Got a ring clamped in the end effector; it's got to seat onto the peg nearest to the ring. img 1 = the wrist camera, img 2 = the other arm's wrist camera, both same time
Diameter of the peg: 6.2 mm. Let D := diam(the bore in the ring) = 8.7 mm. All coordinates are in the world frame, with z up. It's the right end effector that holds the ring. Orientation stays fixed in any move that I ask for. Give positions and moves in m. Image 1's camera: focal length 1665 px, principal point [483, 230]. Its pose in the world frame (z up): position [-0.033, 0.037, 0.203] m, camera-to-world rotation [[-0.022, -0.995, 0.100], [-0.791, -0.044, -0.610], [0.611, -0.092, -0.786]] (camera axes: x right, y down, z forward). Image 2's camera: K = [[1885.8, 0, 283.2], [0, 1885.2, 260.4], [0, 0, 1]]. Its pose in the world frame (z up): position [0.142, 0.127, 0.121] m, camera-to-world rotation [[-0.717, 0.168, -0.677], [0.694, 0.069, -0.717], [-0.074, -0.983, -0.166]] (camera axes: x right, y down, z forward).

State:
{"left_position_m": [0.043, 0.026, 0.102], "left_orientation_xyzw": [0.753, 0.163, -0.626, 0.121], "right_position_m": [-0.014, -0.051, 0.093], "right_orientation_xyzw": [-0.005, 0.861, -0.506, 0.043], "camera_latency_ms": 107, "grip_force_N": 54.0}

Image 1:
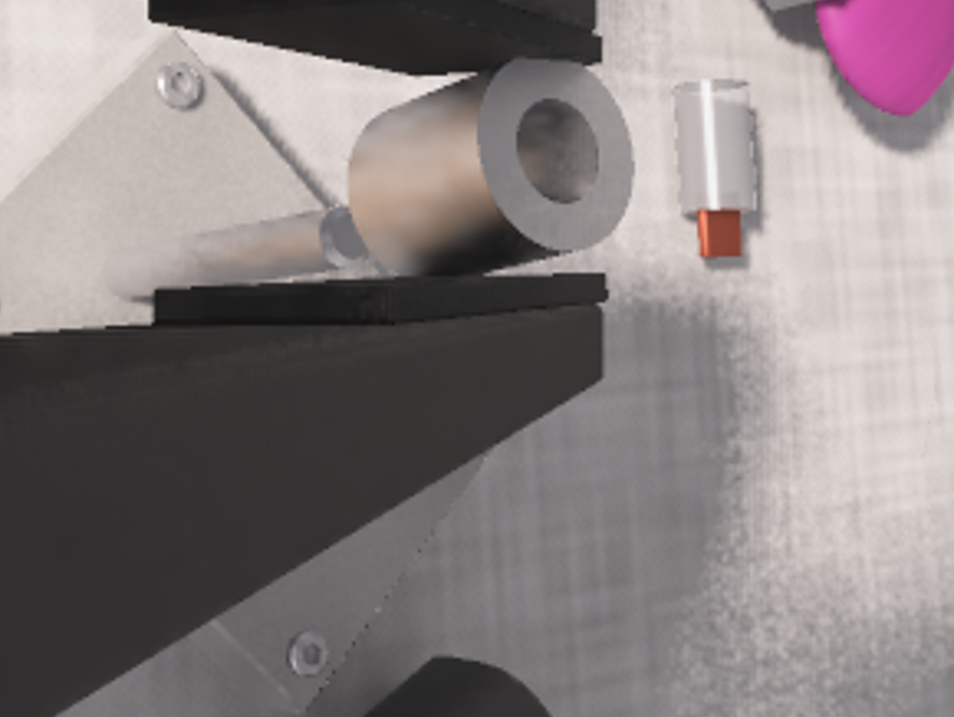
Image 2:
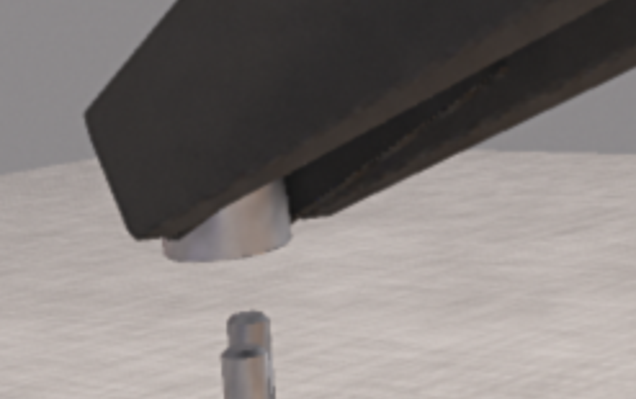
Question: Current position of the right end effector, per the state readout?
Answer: [-0.014, -0.051, 0.093]
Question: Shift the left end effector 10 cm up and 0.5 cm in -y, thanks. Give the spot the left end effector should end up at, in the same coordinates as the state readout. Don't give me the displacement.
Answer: [0.043, 0.021, 0.202]
